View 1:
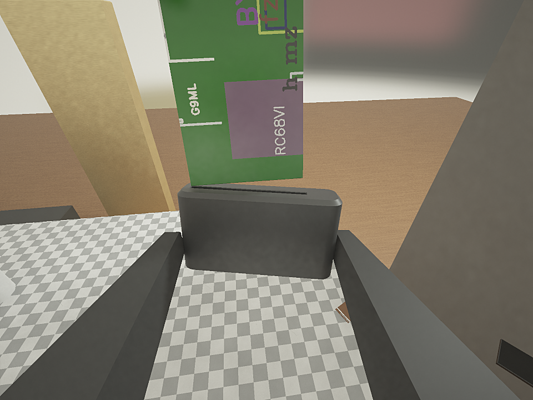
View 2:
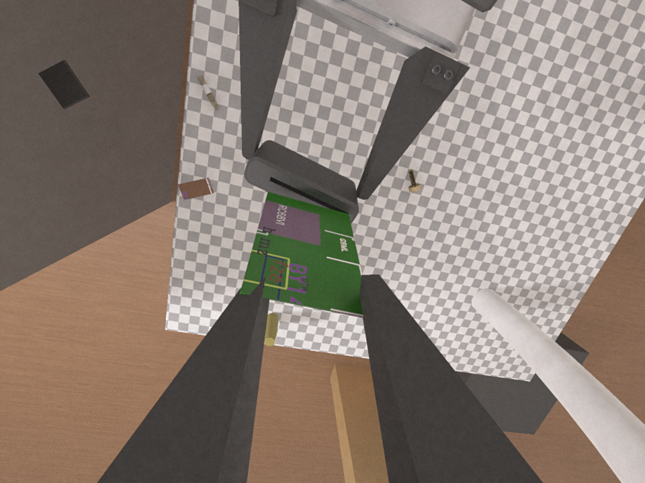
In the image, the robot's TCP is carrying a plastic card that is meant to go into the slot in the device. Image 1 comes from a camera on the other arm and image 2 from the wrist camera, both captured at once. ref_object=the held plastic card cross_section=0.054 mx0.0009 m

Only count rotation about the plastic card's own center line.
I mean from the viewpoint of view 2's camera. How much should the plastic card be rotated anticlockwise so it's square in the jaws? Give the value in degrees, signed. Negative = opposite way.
+18.2

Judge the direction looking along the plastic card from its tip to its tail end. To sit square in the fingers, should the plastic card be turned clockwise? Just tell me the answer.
yes
